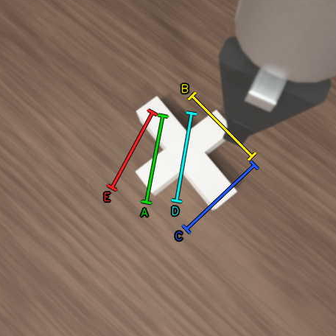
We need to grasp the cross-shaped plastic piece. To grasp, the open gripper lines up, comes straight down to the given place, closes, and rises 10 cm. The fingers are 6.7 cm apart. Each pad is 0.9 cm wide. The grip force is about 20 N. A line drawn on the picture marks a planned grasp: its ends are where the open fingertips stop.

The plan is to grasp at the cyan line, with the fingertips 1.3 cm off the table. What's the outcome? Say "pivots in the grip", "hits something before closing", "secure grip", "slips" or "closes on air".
secure grip
